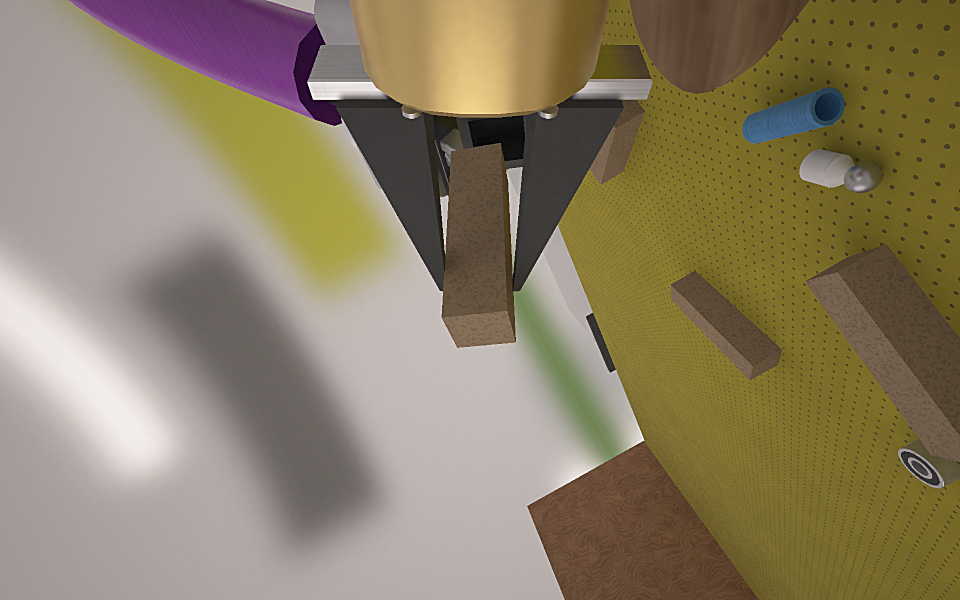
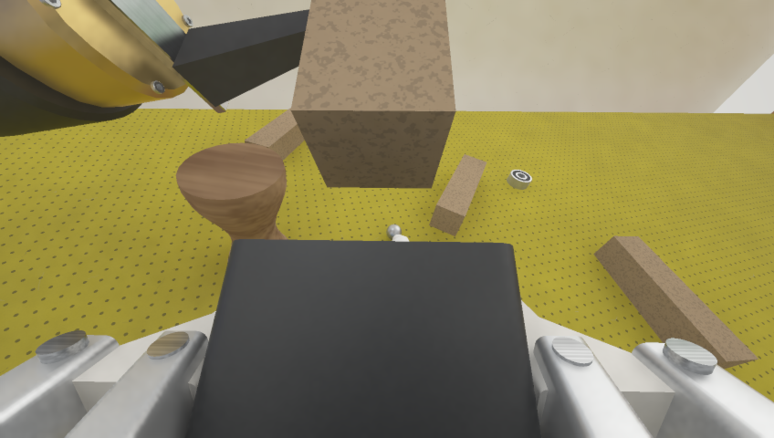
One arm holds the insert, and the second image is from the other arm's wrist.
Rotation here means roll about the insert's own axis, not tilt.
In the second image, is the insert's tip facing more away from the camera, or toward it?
Toward
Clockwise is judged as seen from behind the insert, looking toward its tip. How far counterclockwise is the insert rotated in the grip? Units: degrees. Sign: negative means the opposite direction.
11
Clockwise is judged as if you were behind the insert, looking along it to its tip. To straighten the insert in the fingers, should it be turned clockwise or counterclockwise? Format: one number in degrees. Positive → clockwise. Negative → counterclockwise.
11
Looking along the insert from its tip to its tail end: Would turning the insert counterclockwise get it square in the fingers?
Yes
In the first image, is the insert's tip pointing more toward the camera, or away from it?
Away
